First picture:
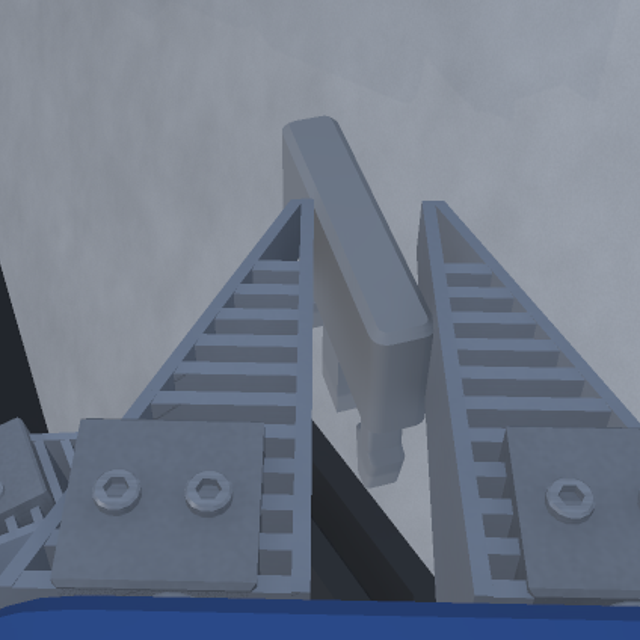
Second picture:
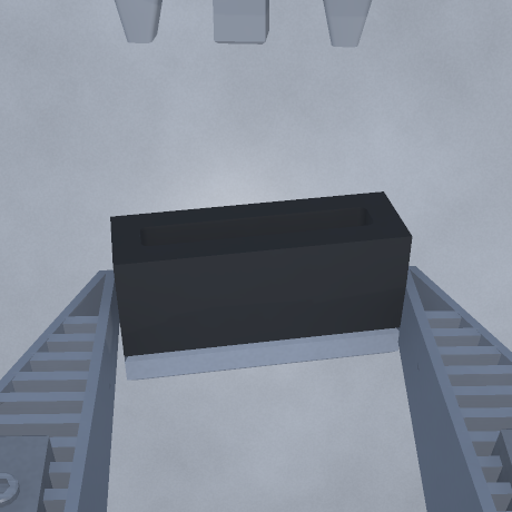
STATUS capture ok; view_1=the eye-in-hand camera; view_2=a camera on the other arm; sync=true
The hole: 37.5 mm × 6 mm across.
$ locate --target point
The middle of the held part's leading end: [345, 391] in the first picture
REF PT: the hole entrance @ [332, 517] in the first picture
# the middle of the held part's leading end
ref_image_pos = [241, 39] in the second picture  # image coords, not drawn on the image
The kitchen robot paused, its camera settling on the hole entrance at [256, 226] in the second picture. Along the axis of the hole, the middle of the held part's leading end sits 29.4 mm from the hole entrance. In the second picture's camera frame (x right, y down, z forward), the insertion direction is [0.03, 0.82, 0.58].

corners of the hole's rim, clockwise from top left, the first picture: [257, 442], [287, 427], [417, 600], [385, 620]
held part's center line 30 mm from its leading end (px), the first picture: [351, 243]
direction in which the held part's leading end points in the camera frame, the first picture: [0.01, 0.71, 0.70]
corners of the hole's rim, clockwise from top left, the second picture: [139, 227], [365, 206], [375, 224], [141, 246]
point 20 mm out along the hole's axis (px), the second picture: [256, 107]
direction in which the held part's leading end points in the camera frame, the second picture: [0.03, 0.81, 0.58]
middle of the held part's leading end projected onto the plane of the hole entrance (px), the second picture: [244, 219]
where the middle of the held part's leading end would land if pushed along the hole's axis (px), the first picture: [339, 503]

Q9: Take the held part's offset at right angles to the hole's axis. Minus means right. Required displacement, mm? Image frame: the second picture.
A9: -2.0 mm

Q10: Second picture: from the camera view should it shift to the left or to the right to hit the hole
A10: to the right

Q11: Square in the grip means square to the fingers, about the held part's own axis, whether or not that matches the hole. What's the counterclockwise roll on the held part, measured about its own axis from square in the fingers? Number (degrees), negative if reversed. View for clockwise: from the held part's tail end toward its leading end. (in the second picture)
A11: 17

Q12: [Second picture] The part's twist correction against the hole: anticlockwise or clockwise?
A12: The twist correction is anticlockwise.

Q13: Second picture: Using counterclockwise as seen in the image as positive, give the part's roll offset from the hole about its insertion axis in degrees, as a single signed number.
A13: -16

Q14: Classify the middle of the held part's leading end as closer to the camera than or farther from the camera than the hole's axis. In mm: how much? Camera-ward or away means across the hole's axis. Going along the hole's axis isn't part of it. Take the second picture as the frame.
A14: farther, 2.1 mm

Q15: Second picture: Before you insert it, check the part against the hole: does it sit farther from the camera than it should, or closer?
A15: Farther
